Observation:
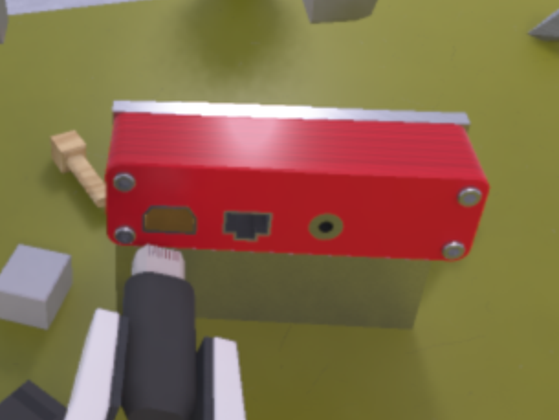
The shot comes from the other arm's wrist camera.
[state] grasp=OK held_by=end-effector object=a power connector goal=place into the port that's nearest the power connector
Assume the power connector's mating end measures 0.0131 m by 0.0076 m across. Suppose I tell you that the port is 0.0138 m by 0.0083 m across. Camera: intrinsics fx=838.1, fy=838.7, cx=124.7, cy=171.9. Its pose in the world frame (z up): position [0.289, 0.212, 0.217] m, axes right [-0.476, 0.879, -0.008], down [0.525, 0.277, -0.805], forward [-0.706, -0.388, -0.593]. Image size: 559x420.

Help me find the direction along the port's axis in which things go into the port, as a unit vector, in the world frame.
[-0.91, -0.40, 0.00]
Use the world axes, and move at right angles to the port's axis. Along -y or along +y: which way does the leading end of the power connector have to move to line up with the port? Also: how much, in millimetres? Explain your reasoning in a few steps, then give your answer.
Move right ≈ 2.0 mm, along [-0.40, 0.91, -0.03]
Move farther from the camera ≈ -1.8 mm, along [0.01, -0.03, -1.00]
y: 2.0 × 0.91 + -1.8 × -0.03 = 1.9 mm
Answer: +y, 1.9 mm
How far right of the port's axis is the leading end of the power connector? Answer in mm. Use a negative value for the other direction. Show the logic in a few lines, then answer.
Tip at (159, 257), port at (169, 219)
Gap along the axis ≈ 13.9 mm
Pushed straight in, it lands at (162, 224)
Its miss has a component of 7.0 px left
Scale that way ≈ 3.54 px/mm
Offset = 7.0 / 3.54 = 2.0 mm
Answer: -2.0
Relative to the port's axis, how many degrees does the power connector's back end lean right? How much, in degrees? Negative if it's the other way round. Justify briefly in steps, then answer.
Tip at (159, 257)
30 mm back along its center line: (158, 345)
If it were straight, that would be at (154, 341)
The difference has a component of 4.5 px right
At about 4.14 px/mm, that's 4.5 / 4.14 = 1.1 mm
Its back end leans asin(1.1 / 30) = 2° that way, so its tip points left
Answer: 2
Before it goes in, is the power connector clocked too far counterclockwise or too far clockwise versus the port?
clockwise
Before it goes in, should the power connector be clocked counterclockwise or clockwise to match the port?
counterclockwise
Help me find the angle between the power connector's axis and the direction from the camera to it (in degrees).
45°
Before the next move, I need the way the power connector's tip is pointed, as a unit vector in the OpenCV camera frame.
[0.04, -0.63, 0.77]
